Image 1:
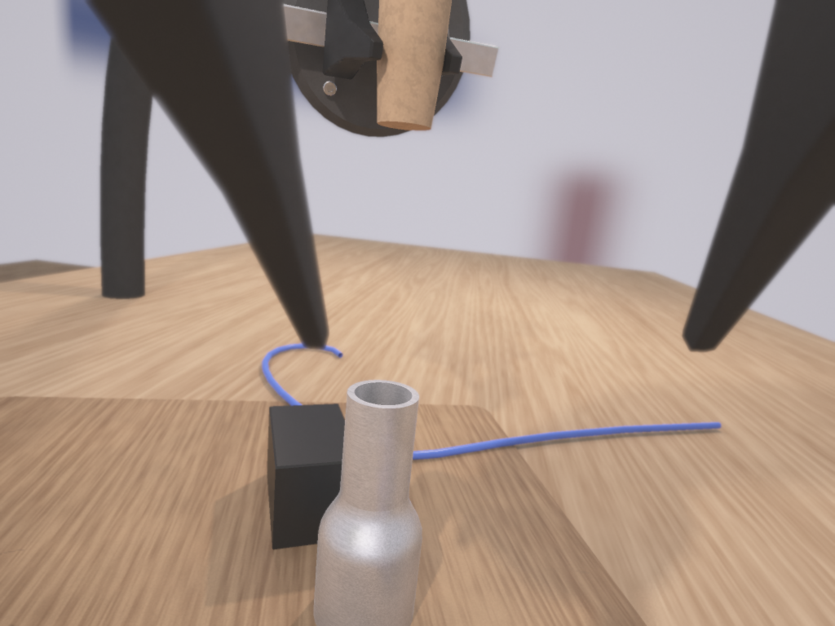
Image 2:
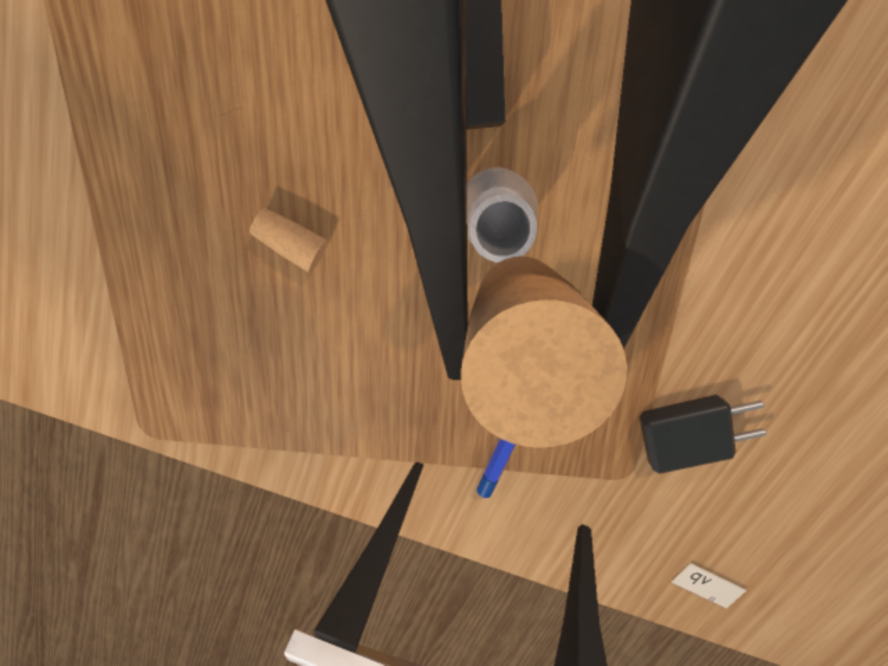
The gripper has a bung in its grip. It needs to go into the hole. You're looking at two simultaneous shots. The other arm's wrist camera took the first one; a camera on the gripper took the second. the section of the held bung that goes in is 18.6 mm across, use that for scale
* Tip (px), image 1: [404, 126]
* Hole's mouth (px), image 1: [383, 393]
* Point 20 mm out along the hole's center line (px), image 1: [388, 334]
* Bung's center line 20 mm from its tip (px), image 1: [411, 50]
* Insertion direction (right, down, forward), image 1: [-0.10, 0.97, 0.22]
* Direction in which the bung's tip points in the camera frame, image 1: [-0.10, 0.97, 0.22]
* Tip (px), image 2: [519, 297]
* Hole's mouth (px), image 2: [503, 229]
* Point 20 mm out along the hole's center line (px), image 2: [506, 239]
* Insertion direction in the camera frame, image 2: [0.06, -0.38, 0.92]
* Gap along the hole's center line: 82.0 mm
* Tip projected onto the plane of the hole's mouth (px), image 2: [500, 230]
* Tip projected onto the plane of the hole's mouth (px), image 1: [380, 393]

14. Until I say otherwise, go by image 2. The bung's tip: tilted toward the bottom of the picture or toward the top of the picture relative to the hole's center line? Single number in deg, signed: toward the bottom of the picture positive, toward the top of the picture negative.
0

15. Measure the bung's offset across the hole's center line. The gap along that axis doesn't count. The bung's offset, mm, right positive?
-1.0 mm

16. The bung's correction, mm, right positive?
1.0 mm

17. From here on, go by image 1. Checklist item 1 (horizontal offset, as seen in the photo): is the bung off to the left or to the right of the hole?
Left

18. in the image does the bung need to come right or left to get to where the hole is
right
